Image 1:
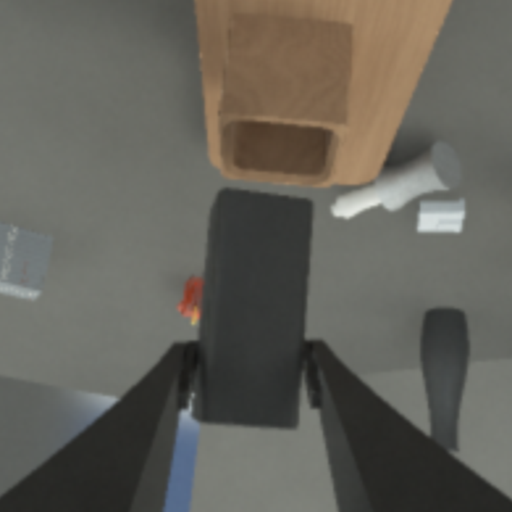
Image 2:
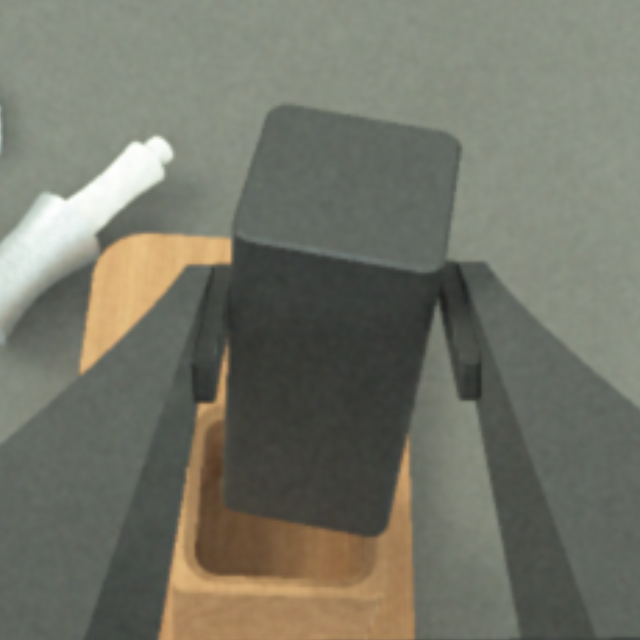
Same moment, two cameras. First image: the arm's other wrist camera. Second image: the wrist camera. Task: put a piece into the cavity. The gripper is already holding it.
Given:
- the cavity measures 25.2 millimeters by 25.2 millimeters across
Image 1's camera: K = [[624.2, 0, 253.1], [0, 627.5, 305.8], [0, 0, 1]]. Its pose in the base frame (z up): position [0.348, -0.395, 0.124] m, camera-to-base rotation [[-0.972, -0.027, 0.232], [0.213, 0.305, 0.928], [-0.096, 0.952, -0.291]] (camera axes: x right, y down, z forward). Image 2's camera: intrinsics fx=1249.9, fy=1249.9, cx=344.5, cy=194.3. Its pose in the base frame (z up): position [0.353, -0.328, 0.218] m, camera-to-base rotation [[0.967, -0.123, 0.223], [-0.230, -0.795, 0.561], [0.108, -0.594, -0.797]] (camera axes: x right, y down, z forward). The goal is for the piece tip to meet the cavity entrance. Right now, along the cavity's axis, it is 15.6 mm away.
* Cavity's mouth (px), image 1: (279, 154)
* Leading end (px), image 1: (259, 206)
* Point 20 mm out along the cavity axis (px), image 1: (272, 225)
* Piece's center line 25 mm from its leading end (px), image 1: (251, 304)
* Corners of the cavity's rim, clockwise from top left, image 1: (230, 122), (334, 132), (321, 182), (231, 174)
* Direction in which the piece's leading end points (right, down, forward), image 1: [0.08, -0.99, 0.13]
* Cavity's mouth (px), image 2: (282, 492)
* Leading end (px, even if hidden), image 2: (316, 455)
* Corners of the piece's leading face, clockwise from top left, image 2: (255, 379), (403, 406), (383, 539), (220, 508)
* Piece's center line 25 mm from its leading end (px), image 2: (330, 343)
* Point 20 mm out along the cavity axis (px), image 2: (292, 434)
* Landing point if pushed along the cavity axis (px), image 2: (307, 499)
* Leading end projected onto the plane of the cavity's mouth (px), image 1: (265, 151)
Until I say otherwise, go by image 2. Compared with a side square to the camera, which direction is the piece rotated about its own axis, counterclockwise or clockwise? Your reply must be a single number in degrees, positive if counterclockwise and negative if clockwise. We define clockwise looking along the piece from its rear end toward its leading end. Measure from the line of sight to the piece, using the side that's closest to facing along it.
-4
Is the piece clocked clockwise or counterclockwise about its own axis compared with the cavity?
Clockwise
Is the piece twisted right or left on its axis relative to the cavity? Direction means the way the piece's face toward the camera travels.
Left
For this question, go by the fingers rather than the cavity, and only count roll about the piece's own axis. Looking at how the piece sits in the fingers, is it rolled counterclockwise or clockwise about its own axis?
Clockwise
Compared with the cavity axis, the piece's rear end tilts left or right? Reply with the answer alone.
Left
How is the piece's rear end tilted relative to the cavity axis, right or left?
Left
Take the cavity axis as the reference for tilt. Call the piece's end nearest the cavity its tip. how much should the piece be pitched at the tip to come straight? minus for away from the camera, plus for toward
-9°
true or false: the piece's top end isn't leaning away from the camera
false
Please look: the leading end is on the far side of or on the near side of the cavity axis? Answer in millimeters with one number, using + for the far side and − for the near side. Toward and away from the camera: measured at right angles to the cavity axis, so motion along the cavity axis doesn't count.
0
